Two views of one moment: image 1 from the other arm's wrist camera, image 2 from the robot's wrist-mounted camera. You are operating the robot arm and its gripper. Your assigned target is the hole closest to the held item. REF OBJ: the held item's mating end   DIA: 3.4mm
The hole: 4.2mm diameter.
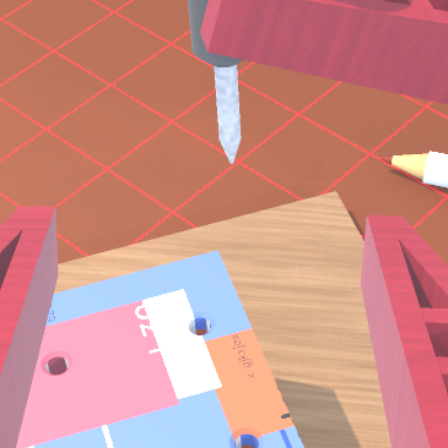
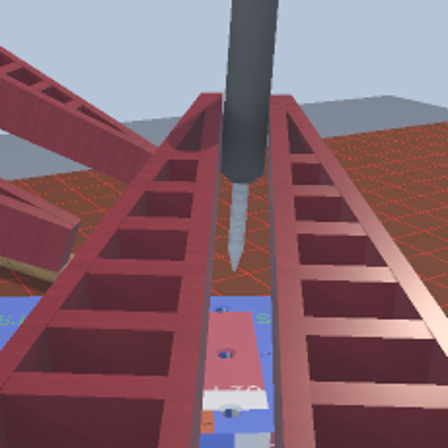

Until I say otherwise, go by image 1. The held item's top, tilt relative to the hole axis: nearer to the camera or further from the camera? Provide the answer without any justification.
further
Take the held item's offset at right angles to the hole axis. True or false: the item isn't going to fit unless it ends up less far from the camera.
True
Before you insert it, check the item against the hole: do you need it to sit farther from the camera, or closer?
Closer
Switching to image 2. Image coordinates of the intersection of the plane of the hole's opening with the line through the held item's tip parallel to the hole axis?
(230, 430)
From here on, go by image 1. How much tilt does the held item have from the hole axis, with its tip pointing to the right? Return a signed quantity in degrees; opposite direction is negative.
0.5
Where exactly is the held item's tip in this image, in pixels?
(231, 162)
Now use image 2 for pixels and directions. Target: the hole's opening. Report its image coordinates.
(230, 410)
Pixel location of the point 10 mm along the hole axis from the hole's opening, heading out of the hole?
(231, 372)
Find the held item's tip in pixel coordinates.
(233, 270)
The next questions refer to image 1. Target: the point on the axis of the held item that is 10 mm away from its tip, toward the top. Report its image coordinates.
(228, 113)
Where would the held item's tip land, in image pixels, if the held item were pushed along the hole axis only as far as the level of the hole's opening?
(239, 315)
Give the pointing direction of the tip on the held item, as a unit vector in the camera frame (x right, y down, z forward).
[0.07, 0.71, 0.70]
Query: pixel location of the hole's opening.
(199, 323)
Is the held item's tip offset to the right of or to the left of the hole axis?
right
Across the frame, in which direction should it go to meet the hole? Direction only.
left
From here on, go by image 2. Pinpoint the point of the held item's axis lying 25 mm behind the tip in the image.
(242, 160)
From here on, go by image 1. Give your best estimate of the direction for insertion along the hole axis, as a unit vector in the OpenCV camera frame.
[0.06, 0.67, 0.74]
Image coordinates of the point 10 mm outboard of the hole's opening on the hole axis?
(196, 288)
